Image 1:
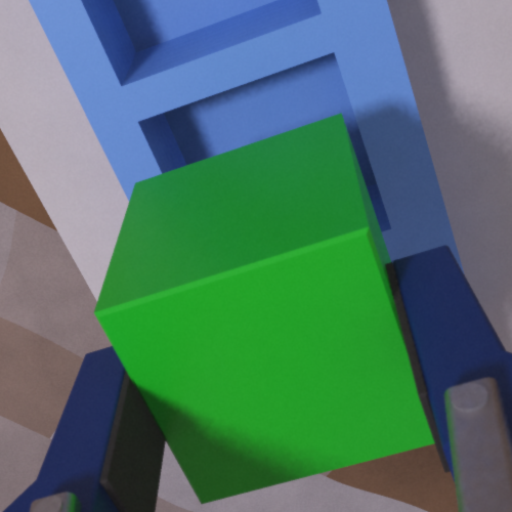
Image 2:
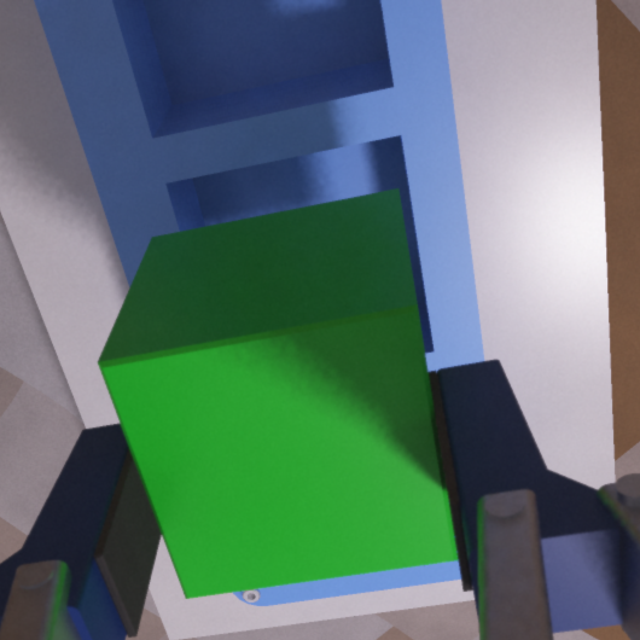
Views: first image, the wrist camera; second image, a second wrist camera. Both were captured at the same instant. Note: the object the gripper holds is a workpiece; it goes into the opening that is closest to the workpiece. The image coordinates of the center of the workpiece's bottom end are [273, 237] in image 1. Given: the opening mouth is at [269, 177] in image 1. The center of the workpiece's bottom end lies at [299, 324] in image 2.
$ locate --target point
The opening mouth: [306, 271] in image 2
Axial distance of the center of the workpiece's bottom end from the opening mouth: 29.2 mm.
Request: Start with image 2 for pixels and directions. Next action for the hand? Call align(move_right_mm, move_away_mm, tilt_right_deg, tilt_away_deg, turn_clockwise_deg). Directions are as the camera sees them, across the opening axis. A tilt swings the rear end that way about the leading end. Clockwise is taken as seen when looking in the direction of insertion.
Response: align(0.5, 1.1, 0, 0, 0)
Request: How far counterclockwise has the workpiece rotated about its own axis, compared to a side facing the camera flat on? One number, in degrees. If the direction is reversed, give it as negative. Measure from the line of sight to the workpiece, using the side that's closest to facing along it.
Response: 16.0
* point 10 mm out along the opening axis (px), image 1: [269, 194]
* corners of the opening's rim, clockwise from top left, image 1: [137, 121], [334, 52], [391, 228], [213, 284]
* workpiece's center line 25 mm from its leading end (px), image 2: [295, 388]
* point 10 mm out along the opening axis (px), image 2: [304, 289]
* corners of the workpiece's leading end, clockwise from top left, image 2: [157, 238], [395, 191], [429, 402], [218, 437]
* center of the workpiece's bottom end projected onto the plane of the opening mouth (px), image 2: [304, 266]
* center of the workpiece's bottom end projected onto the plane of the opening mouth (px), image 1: [271, 180]
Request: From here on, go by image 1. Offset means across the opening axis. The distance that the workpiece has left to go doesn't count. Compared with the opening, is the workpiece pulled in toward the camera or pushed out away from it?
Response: Pushed out
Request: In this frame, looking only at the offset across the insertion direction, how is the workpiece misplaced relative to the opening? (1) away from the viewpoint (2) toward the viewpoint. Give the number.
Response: 1
